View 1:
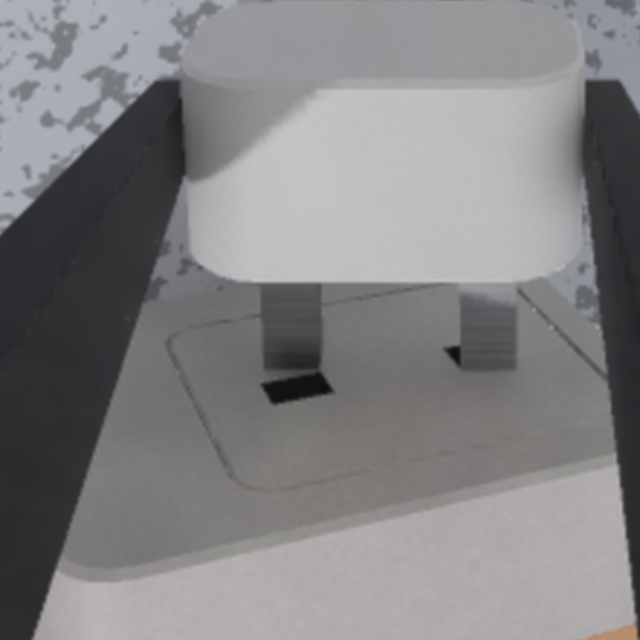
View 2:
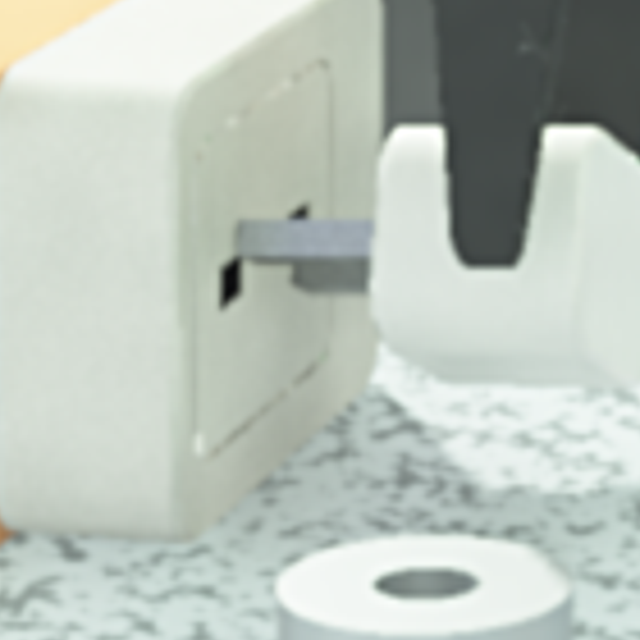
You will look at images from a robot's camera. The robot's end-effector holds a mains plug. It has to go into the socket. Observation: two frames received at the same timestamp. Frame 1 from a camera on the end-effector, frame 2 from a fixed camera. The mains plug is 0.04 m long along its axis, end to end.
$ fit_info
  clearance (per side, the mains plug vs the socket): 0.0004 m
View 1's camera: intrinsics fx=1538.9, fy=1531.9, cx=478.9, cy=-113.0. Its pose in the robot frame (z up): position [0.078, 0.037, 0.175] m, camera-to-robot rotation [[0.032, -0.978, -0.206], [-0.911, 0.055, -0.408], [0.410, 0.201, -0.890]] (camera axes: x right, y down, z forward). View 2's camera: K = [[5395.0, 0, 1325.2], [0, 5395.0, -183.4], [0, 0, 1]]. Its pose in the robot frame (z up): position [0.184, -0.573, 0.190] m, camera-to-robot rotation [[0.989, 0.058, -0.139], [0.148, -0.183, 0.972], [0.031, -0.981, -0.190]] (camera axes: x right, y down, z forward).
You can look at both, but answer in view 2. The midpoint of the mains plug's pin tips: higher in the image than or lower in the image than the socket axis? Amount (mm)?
0.2 mm lower
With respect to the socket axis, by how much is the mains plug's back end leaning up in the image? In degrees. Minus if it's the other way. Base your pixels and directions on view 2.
3
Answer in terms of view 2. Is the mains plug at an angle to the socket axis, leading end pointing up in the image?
no
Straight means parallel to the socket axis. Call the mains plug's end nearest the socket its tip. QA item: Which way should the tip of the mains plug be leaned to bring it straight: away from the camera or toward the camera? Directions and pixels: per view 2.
The tip should be leaned 2° away from the camera.
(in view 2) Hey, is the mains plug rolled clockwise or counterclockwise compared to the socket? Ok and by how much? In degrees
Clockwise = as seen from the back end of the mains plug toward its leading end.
24° clockwise
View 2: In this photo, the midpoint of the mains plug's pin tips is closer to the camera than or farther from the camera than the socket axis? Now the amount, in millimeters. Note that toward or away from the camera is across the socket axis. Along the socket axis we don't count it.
0.0 mm
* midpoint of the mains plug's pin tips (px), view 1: (390, 363)
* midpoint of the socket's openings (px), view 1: (390, 369)
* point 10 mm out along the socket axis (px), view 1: (392, 288)
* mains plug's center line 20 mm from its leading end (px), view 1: (388, 203)
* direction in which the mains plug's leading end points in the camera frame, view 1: [0.00, 0.96, 0.27]
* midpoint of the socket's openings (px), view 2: (265, 254)
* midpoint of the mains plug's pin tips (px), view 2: (271, 257)
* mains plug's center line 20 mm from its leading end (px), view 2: (449, 259)
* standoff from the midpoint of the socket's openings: 0.7 mm
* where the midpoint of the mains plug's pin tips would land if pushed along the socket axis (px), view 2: (265, 256)
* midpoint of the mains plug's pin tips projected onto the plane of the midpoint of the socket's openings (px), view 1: (390, 369)
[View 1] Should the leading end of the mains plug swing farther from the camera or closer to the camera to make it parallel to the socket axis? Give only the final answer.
closer
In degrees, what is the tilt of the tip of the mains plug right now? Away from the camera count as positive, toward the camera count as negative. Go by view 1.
+4°
